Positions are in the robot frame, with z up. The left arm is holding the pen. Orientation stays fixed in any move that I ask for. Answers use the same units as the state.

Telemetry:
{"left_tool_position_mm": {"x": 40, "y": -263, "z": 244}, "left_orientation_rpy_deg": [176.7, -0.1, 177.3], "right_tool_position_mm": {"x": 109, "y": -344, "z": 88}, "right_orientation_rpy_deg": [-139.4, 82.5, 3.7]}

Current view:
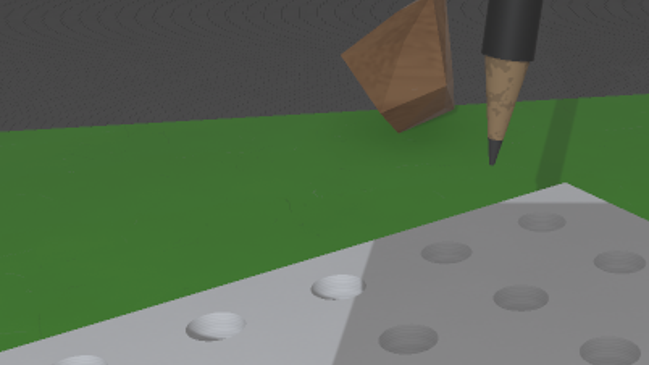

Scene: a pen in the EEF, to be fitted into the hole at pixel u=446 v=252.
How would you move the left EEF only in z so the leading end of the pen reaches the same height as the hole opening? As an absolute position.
{"x": 40, "y": -263, "z": 222}
